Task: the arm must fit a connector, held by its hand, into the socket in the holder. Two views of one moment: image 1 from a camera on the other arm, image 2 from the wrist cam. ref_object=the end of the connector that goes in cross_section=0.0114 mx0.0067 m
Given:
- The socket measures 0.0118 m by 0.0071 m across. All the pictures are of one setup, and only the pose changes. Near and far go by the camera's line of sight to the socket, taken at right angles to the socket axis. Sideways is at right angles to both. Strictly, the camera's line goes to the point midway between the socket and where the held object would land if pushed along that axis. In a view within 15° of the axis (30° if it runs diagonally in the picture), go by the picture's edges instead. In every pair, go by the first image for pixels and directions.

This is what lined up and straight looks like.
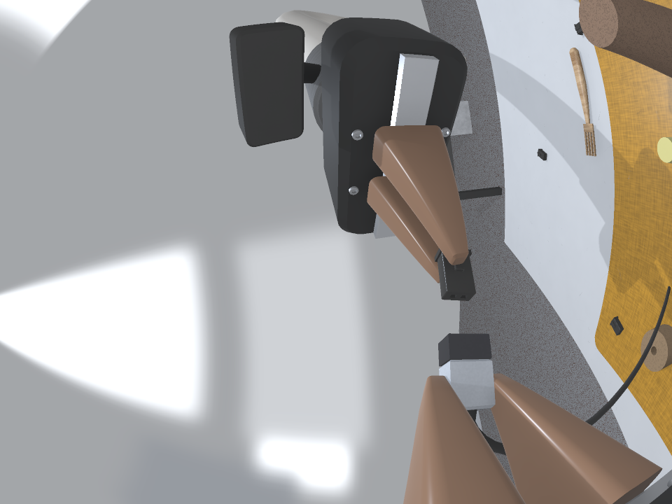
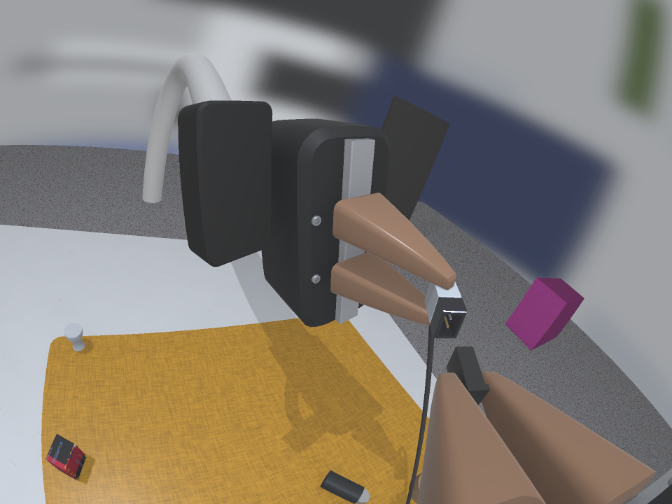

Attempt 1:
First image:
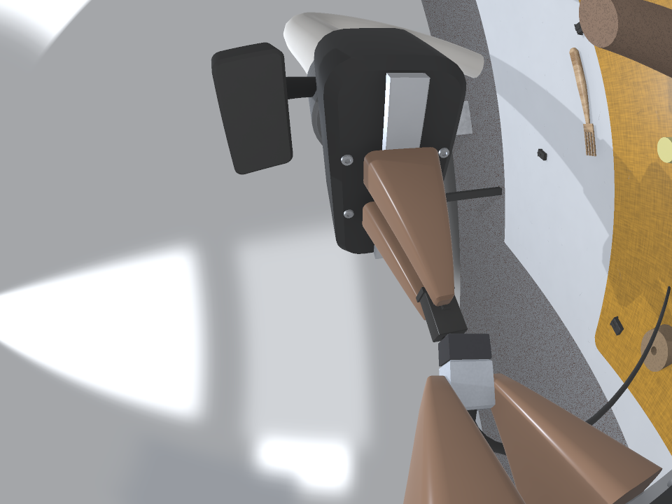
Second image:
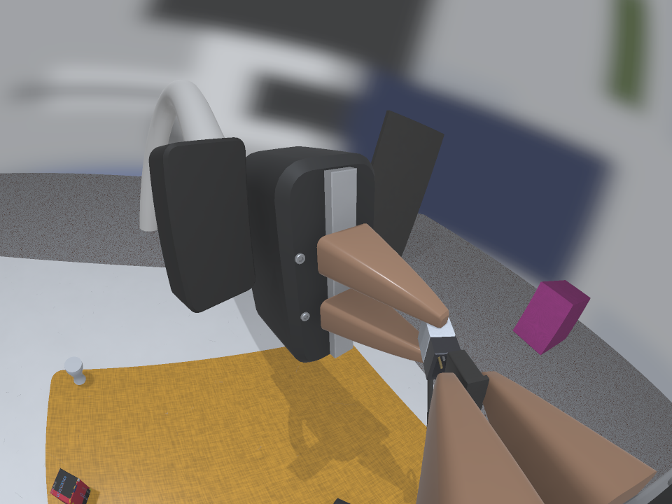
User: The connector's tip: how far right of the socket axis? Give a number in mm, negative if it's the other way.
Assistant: -4.2

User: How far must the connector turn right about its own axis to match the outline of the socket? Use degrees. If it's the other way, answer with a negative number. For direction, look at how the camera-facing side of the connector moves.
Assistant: -4

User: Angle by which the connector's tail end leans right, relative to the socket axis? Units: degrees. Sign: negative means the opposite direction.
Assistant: -14

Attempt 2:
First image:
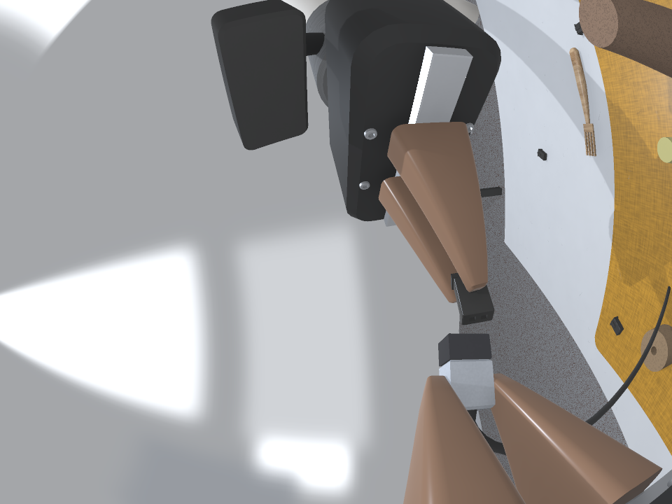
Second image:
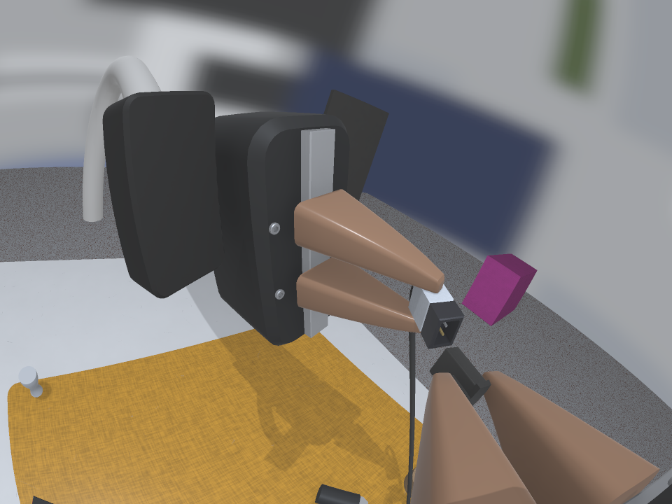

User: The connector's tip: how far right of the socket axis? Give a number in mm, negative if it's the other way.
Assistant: +5.8

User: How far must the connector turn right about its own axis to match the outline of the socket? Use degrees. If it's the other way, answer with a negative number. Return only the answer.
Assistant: +19

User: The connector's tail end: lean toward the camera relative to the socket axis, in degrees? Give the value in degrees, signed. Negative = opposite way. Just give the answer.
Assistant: -10

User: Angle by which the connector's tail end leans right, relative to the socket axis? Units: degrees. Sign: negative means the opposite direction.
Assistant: -6
